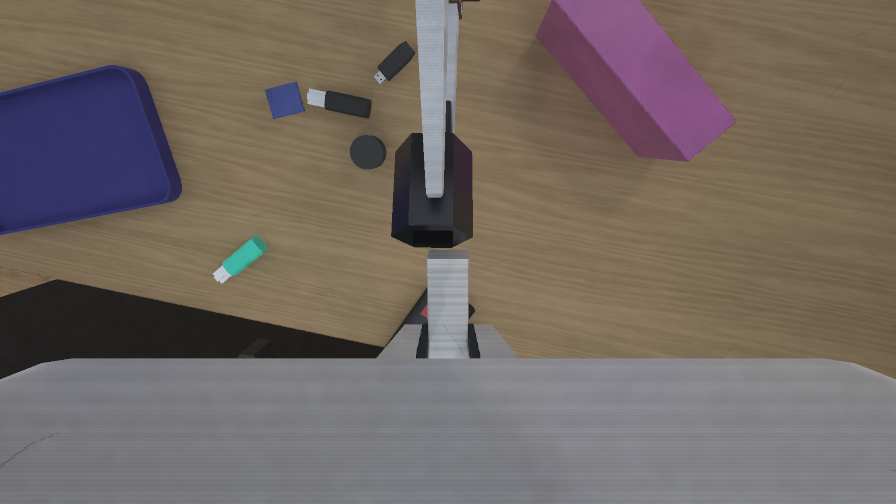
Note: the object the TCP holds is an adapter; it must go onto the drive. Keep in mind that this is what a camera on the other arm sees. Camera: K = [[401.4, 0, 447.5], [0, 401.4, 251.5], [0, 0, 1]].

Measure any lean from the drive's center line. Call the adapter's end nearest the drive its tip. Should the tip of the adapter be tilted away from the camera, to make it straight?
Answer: Yes

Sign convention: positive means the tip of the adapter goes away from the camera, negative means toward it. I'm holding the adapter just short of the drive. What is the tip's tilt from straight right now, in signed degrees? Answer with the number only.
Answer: -29.0

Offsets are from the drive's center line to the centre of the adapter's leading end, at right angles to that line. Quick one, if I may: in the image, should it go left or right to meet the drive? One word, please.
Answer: right
